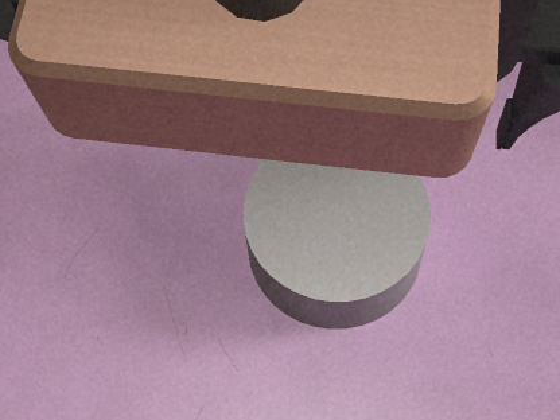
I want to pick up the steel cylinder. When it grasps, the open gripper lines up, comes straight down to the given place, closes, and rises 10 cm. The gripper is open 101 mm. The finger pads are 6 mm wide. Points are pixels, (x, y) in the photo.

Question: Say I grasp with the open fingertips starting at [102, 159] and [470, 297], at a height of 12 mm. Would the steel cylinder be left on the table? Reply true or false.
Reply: false
